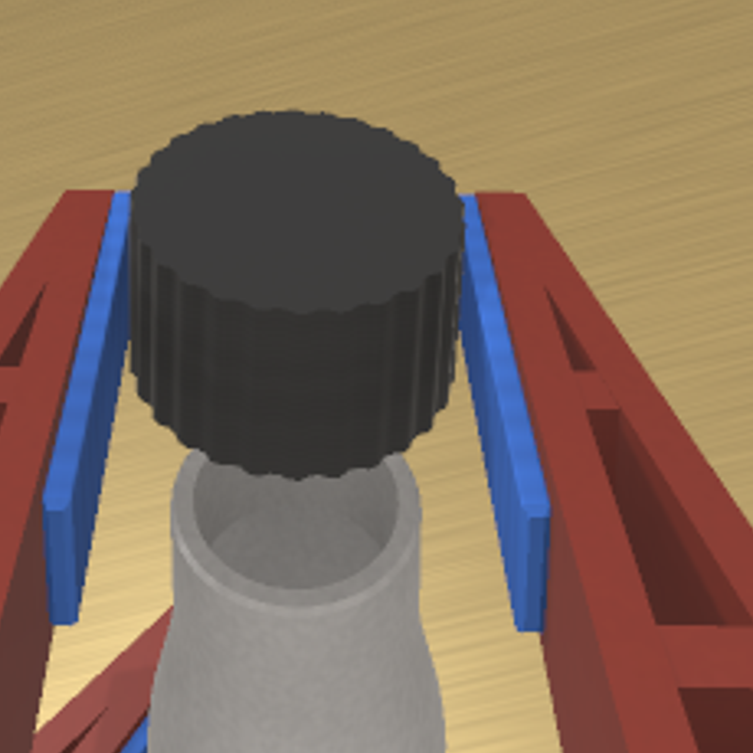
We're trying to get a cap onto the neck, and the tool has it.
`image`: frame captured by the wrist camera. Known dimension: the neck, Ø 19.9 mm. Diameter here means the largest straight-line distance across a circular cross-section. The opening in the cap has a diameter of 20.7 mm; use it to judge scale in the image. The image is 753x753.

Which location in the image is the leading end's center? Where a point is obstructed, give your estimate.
[291, 346]
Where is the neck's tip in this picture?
[295, 495]
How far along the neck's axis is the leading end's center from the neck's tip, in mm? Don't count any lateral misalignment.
12.1 mm
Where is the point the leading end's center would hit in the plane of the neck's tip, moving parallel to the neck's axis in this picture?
[291, 474]
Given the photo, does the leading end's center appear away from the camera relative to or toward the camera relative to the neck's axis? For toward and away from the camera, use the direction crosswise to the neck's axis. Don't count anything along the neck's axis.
Away
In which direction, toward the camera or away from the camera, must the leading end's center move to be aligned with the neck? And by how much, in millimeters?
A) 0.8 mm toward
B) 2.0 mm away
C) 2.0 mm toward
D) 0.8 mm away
C
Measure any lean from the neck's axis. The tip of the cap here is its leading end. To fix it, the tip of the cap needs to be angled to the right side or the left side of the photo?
It needs to be angled to the right side.
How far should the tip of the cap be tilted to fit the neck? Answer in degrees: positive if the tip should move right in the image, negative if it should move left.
+2.1°
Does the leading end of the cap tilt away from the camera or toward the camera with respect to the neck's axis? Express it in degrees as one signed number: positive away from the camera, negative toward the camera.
-0.2
